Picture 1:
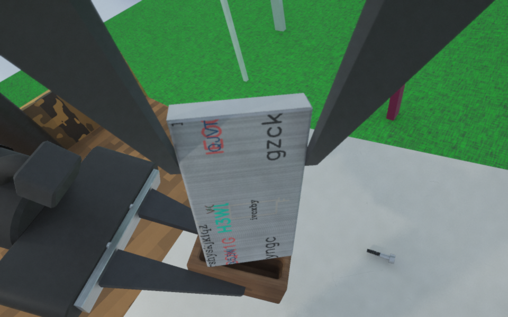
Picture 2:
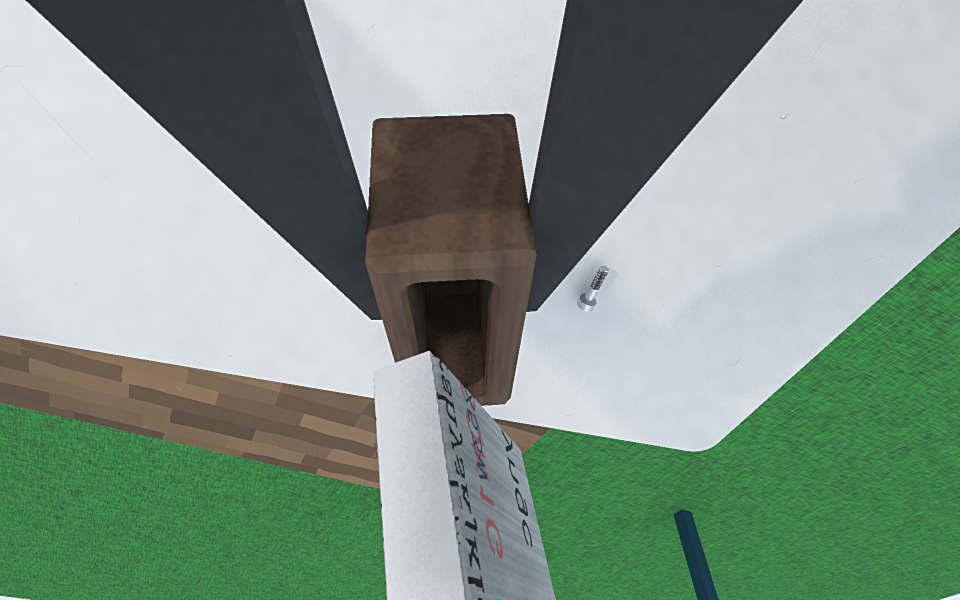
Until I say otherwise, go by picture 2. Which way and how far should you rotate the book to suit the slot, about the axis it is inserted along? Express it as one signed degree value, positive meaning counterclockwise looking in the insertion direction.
-20°
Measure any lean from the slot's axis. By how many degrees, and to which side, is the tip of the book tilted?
6° to the left
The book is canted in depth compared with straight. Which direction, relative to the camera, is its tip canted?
Away from the camera
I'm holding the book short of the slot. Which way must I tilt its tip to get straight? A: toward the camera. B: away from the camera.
A
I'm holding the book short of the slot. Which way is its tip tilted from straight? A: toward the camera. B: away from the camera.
B
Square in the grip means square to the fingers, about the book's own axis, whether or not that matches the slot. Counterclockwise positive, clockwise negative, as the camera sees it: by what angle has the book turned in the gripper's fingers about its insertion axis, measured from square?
4°
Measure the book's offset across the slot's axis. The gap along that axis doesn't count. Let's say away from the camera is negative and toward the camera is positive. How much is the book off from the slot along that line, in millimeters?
-5.7 mm
